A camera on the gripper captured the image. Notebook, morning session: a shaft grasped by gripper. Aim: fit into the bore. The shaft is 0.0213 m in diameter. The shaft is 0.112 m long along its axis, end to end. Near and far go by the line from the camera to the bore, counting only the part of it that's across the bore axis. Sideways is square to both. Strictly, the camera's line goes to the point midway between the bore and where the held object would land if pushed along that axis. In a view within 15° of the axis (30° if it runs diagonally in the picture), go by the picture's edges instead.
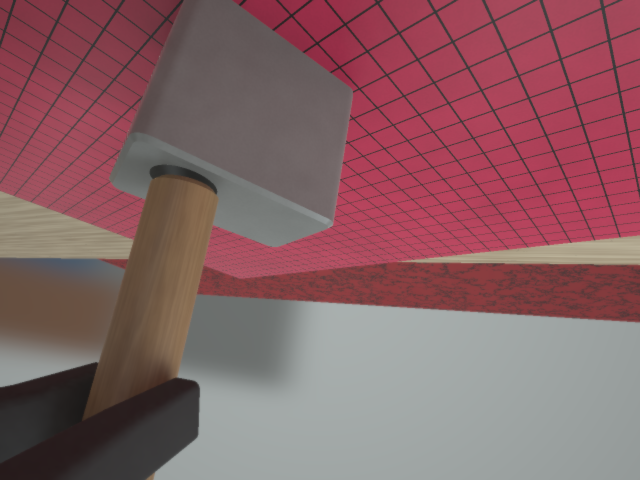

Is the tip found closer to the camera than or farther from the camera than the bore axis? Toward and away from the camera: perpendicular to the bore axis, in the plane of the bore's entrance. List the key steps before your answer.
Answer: Tip at (186, 186), bore at (184, 183)
Gap along the axis ≈ 2.3 mm
Pushed straight in, it lands at (188, 180)
Its miss has a component of 4.3 px closer to the camera
Scale that way ≈ 1.25 px/mm
Offset = 4.3 / 1.25 = 3.4 mm
So: Closer

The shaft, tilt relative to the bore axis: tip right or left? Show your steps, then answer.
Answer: Tip at (186, 186)
50 mm back along its center line: (146, 343)
If it were straight, that would be at (136, 342)
The difference has a component of 10.0 px right
At about 3.78 px/mm, that's 10.0 / 3.78 = 2.6 mm
Its rear end leans asin(2.6 / 50) = 3° that way, so its tip points left
So: Left

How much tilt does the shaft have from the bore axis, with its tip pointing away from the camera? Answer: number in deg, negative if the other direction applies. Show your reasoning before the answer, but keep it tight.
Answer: If it were straight, the shaft would be seen about 66° from end-on
It's seen about 72° from end-on
Its rear end leans 72 - 66 = 6° farther from the camera, so its tip points closer to the camera
So: -6

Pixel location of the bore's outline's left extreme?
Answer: (149, 171)

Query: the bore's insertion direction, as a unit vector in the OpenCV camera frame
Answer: [0.15, -0.92, 0.36]

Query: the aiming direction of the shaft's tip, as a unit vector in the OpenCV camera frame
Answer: [0.15, -0.96, 0.25]
